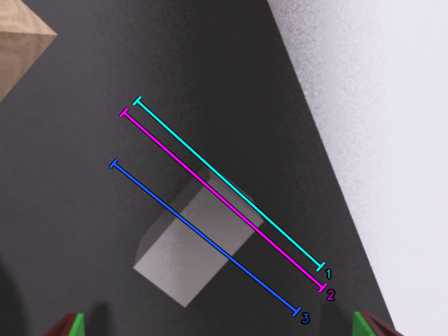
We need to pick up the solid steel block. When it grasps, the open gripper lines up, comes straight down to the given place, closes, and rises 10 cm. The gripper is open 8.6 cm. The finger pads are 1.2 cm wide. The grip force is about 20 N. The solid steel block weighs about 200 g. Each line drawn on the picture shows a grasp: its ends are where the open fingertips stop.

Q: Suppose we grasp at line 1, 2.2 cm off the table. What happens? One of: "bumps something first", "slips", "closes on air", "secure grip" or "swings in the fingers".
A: secure grip
